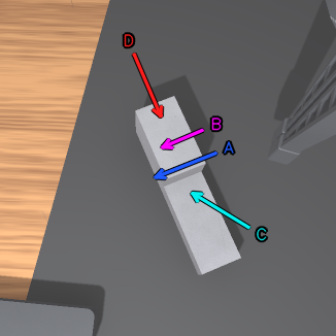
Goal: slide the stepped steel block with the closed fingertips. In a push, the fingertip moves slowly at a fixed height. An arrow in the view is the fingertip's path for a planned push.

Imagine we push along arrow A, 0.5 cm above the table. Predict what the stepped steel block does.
It slides, and turns counterclockwise by about 30° (seen from above).
